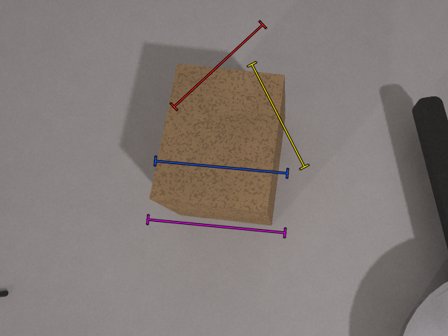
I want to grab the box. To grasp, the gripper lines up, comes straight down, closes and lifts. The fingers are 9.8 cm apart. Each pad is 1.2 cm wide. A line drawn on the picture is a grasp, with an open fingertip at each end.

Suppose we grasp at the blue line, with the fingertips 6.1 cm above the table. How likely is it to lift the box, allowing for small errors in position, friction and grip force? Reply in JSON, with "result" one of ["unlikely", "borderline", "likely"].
{"result": "likely"}
